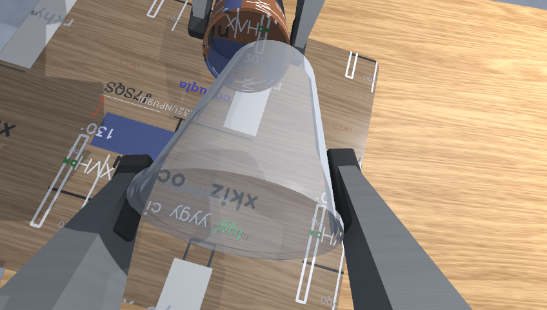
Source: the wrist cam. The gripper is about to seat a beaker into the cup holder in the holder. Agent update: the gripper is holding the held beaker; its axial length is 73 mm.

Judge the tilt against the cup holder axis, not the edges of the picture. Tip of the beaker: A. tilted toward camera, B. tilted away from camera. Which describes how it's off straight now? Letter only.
A

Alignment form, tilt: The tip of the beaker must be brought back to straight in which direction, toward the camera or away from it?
The tip must be brought back 3° away from the camera.

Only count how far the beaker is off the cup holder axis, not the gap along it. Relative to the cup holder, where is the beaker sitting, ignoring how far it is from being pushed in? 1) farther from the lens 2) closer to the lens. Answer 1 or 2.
2

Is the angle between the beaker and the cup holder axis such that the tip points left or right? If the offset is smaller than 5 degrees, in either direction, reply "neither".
Right

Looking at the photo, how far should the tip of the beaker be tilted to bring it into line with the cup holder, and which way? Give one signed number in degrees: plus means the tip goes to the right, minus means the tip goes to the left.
-10°

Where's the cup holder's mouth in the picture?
[247, 56]

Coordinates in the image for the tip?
[270, 83]

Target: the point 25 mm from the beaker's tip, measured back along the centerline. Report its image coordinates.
[262, 118]

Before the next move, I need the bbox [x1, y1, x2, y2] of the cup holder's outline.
[205, 11, 288, 90]

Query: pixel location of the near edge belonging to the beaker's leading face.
[272, 40]

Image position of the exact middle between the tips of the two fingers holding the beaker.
[240, 158]

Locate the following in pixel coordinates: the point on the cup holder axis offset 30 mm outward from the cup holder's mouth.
[245, 87]

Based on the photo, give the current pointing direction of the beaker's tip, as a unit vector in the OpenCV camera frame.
[0.14, -0.78, 0.61]

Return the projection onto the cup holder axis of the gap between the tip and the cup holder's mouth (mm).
29.9

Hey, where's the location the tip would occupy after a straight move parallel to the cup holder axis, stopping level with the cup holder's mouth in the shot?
[269, 52]

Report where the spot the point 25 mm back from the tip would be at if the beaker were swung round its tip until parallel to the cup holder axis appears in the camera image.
[272, 117]

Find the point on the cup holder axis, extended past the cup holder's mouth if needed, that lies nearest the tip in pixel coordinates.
[245, 86]

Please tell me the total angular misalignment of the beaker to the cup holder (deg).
11
